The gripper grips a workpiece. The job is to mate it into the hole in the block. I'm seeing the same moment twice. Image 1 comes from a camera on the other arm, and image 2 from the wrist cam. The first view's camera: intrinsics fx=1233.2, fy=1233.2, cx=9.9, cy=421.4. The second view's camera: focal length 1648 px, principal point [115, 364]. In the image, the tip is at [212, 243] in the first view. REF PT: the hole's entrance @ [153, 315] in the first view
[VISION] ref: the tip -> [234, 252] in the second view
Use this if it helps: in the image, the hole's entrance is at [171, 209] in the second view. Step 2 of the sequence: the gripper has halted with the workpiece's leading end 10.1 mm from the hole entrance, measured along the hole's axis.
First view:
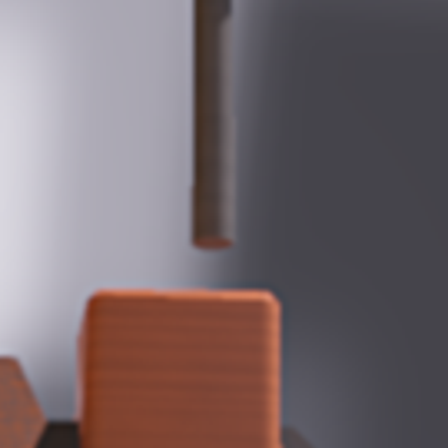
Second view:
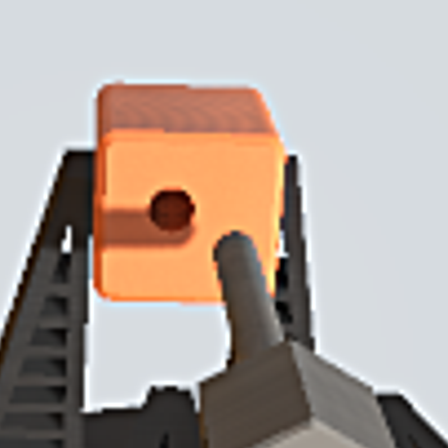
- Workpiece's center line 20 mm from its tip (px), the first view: [212, 111]
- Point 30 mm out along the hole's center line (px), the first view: [155, 116]
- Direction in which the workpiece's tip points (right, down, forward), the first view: [-0.03, 0.98, -0.18]
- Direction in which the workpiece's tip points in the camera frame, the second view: [-0.02, -0.39, 0.92]
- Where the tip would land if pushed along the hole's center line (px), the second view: [228, 227]
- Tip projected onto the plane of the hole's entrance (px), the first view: [212, 312]

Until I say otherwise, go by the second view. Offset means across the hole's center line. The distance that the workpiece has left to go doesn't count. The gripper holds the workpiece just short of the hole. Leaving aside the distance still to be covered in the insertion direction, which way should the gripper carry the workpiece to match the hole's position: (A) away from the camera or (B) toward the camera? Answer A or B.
B

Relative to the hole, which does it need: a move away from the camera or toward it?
toward
